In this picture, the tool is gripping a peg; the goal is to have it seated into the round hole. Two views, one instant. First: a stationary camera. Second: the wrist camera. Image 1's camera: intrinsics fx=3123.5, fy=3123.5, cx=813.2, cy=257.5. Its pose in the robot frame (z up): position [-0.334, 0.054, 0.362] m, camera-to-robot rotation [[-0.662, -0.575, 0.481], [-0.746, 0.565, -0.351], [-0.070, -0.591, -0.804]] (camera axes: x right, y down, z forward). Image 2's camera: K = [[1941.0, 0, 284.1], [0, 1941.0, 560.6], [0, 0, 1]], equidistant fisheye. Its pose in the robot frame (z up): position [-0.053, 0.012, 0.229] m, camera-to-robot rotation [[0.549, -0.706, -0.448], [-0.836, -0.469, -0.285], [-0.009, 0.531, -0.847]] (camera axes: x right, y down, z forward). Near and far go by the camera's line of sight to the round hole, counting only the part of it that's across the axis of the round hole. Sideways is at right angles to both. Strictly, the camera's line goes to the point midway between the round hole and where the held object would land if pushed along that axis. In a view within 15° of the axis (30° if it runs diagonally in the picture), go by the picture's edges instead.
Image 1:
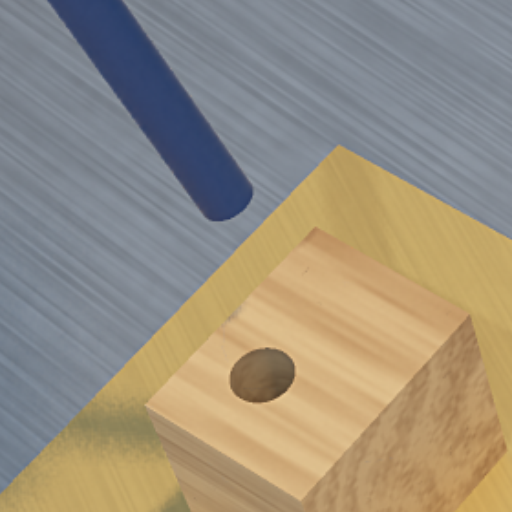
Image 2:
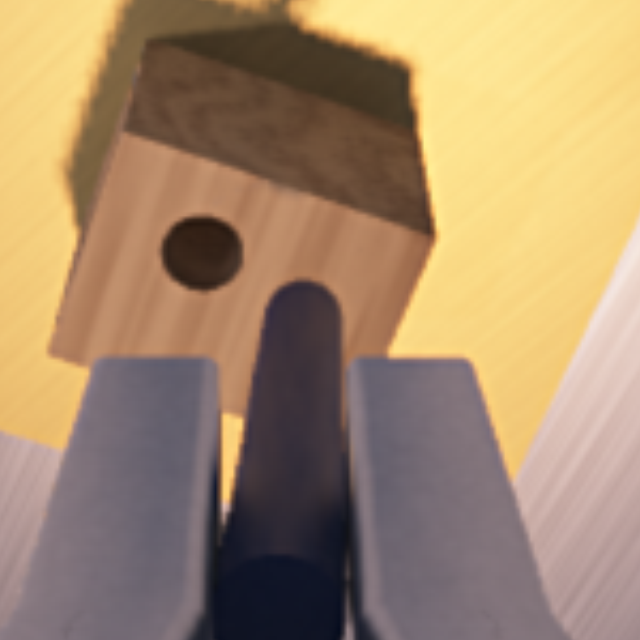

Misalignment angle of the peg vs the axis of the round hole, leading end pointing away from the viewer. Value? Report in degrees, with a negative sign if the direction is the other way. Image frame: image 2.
14
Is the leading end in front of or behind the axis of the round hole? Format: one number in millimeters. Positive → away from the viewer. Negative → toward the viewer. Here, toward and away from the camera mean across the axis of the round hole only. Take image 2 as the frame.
-3.8
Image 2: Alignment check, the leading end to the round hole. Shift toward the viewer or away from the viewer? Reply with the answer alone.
Away
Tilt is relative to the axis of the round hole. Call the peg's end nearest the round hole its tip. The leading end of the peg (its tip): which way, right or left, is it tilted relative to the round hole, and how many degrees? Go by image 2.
Right, 2°
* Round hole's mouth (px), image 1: [262, 375]
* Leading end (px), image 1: [227, 198]
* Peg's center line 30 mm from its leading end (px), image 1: [106, 29]
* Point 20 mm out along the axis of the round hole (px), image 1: [225, 277]
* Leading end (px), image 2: [303, 318]
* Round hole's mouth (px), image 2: [202, 253]
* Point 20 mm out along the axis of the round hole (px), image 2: [191, 343]
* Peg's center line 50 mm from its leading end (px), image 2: [289, 480]
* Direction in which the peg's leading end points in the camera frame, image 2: [0.03, -0.32, 0.95]
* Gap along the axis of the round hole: 21.6 mm
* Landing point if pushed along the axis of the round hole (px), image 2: [303, 222]
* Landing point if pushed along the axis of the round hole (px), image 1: [266, 306]
